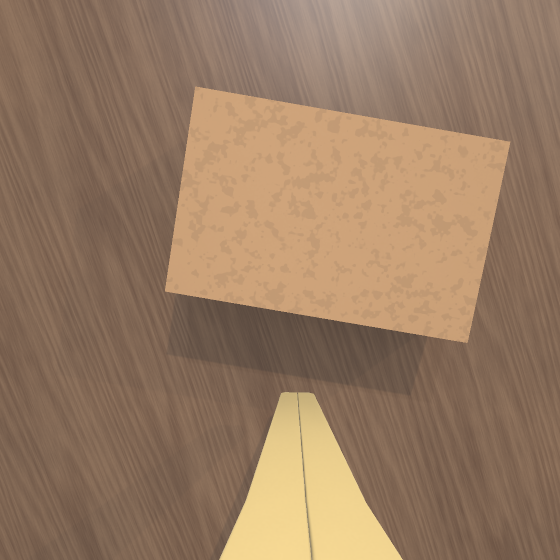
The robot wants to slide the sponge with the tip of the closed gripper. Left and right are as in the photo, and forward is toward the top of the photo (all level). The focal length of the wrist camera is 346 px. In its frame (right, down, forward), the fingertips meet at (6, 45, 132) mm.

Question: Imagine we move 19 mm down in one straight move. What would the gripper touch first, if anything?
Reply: The table

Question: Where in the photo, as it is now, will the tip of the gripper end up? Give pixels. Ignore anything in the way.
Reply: (295, 379)

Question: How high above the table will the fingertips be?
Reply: -5 mm

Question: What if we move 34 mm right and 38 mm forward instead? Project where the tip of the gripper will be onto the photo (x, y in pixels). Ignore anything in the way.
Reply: (388, 297)
